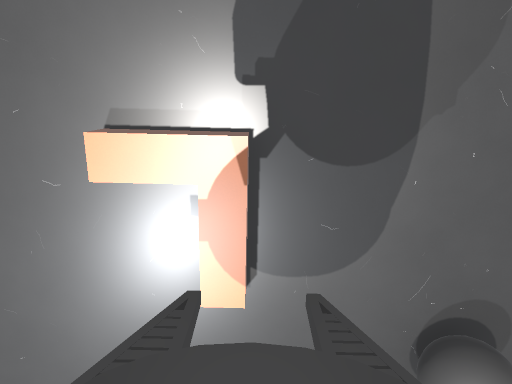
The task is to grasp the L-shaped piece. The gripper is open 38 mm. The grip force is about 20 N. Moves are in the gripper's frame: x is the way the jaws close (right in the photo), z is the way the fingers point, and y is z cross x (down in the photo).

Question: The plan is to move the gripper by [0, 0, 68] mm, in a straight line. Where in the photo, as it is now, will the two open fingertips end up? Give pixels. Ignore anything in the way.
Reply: [221, 227] and [289, 229]

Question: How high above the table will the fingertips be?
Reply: 15 mm

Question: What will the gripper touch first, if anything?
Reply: The L-shaped piece

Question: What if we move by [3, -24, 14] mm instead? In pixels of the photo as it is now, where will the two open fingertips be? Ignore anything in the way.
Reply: [214, 220] and [312, 223]

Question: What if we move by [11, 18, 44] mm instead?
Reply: [237, 278] and [312, 280]

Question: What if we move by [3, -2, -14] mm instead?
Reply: [203, 316] and [322, 319]

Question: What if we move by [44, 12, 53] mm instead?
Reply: [301, 262] and [373, 264]

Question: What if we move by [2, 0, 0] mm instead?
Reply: [205, 297] and [310, 299]

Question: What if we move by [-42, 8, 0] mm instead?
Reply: [86, 313] and [189, 316]
